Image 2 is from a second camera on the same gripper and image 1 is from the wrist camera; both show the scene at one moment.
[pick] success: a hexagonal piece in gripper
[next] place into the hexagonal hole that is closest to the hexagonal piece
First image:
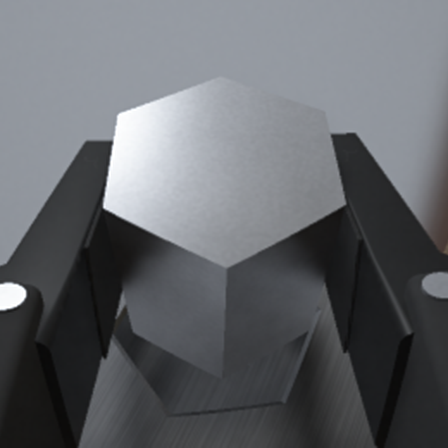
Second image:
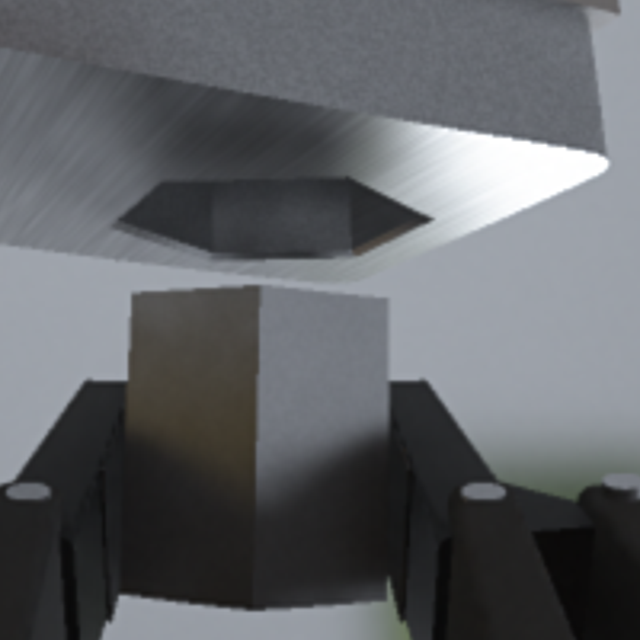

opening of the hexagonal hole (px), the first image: (215, 324)
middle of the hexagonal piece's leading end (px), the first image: (221, 290)
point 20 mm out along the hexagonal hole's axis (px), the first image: (214, 284)
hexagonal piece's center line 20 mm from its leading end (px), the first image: (222, 235)
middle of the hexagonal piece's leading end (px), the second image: (260, 307)
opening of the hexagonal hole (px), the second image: (269, 224)
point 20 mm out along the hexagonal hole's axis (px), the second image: (268, 364)
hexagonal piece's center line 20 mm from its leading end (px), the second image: (256, 448)
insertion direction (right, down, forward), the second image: [0.01, -0.91, 0.42]
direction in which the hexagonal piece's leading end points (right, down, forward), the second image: [0.02, -0.93, 0.37]
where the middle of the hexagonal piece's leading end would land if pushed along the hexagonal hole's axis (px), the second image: (260, 230)
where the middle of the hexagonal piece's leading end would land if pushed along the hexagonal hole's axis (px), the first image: (221, 313)
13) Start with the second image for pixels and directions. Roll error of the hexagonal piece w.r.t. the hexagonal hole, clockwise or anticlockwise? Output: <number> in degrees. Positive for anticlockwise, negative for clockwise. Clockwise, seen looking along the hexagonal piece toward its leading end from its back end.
23.8
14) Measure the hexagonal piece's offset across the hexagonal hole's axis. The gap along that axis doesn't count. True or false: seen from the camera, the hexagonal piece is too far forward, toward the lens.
False
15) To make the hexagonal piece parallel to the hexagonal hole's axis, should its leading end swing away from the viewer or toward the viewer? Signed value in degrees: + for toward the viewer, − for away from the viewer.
-3.3
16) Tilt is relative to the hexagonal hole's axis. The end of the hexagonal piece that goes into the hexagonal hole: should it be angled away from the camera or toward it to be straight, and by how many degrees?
Away from the camera, 3.3°
